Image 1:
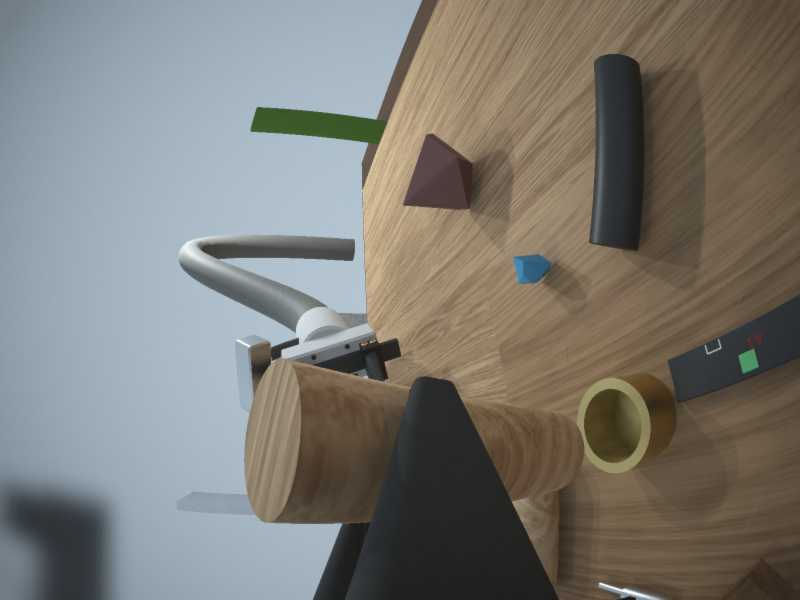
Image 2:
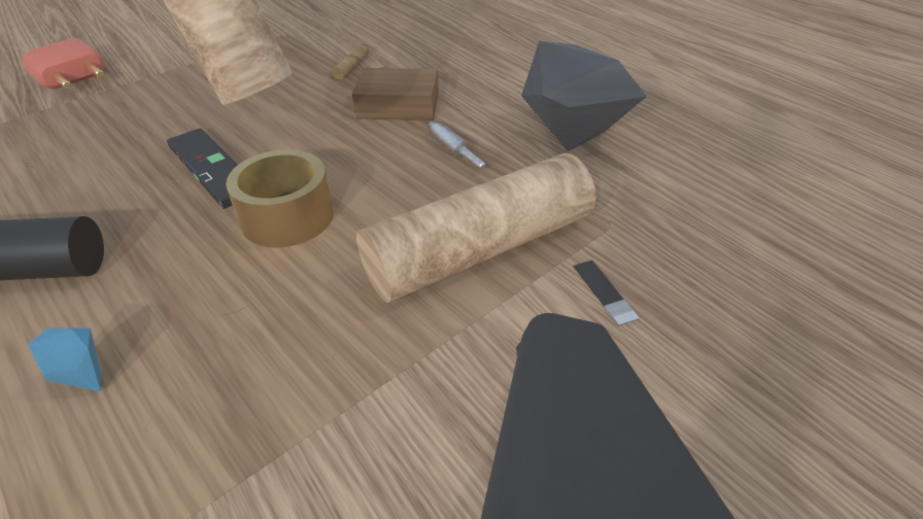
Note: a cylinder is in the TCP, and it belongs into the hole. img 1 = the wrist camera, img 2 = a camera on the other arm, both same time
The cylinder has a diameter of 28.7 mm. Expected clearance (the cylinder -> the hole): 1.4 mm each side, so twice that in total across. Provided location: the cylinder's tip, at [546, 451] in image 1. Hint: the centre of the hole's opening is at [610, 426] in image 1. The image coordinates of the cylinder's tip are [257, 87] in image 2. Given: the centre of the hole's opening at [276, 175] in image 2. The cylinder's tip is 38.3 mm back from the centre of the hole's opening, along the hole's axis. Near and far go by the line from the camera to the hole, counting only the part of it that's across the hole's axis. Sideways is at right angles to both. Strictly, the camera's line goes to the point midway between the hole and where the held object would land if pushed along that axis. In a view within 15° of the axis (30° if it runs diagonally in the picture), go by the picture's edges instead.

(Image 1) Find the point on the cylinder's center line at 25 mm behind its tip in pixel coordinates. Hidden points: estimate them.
[506, 453]
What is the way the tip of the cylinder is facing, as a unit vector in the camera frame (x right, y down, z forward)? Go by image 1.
[0.77, 0.30, 0.56]
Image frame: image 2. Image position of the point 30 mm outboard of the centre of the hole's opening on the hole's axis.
[258, 110]
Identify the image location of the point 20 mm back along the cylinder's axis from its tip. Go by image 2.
[229, 35]
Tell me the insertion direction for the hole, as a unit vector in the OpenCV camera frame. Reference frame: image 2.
[0.02, 0.74, 0.68]
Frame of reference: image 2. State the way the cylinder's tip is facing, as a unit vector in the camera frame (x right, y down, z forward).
[0.35, 0.82, 0.46]
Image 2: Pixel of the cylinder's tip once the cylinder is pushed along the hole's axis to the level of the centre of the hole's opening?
[280, 172]
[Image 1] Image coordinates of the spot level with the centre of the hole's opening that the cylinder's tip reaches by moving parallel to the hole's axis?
[613, 431]
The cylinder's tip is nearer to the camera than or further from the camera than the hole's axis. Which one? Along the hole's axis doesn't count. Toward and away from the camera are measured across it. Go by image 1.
nearer
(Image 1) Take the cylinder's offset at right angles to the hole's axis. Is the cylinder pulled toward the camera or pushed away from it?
pulled
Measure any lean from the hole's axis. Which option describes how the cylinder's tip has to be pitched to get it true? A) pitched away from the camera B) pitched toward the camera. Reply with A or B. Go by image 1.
B
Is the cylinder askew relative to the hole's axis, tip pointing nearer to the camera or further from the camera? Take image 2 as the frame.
nearer
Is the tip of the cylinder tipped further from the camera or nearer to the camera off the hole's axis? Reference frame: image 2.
nearer
